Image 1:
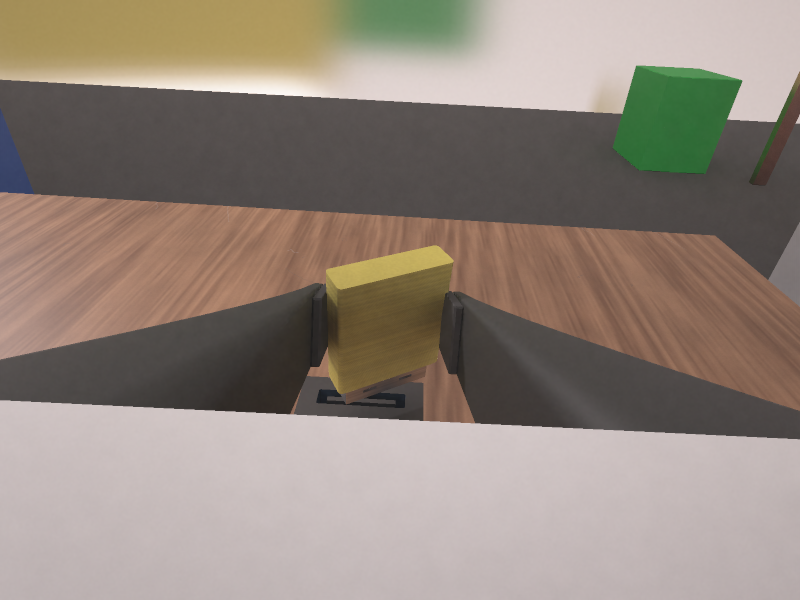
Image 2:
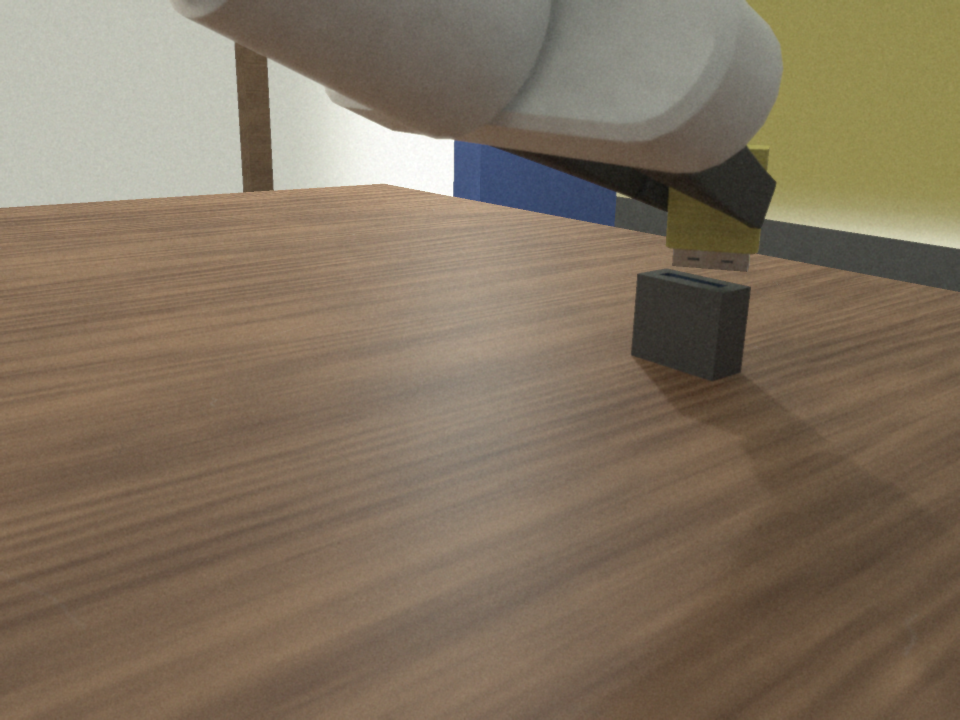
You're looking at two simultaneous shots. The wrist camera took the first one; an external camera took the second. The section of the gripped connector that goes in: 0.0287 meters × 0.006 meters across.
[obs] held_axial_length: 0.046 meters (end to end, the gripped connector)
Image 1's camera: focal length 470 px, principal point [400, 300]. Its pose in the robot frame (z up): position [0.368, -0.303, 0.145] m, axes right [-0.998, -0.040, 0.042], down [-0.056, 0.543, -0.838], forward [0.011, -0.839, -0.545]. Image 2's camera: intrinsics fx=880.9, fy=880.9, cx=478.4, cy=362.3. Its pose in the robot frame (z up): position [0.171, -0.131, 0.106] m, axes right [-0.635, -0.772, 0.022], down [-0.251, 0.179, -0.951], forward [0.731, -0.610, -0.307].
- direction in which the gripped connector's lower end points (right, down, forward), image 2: [0.02, 0.93, 0.38]
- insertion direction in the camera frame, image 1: [-0.04, 0.84, 0.54]
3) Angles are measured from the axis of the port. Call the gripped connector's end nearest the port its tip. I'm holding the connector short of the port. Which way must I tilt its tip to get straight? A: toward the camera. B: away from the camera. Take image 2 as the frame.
A
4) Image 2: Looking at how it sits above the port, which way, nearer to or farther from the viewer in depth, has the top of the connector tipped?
Toward the viewer
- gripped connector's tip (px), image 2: [710, 266]
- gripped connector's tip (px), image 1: [383, 384]
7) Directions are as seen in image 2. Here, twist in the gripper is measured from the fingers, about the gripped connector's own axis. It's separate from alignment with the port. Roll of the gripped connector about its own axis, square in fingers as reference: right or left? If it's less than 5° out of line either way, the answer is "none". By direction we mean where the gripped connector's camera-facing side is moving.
right
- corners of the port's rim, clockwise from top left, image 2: [658, 274], [668, 272], [728, 285], [718, 287]
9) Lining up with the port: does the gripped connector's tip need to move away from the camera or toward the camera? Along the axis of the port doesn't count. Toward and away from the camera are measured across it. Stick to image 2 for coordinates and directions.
away
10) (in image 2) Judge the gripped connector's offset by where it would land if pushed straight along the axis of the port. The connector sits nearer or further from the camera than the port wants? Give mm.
Nearer, 4 mm.
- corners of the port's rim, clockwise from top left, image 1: [319, 389], [405, 394], [404, 408], [315, 403]
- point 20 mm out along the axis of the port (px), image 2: [697, 229]
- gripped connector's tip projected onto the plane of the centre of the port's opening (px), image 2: [708, 283]
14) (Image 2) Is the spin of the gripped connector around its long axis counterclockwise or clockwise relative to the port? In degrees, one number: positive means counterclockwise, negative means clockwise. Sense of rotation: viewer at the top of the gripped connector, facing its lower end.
31
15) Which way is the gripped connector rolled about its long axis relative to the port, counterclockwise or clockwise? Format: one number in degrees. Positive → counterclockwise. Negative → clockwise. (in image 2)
31
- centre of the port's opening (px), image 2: [692, 279]
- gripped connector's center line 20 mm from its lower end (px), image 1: [386, 338]
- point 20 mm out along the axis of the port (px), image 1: [361, 351]
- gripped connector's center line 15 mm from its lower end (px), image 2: [713, 229]
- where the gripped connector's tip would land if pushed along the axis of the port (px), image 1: [382, 398]
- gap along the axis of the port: 6 mm
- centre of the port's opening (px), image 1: [361, 398]
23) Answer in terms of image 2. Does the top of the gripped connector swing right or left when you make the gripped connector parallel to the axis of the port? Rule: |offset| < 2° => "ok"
ok
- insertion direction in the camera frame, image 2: [-0.02, 0.95, 0.31]
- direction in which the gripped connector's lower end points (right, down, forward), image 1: [-0.07, 0.79, 0.61]
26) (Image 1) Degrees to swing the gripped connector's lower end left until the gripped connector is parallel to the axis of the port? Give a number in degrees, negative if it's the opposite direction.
-2
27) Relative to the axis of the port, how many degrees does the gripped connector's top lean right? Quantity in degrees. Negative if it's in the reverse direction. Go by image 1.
2
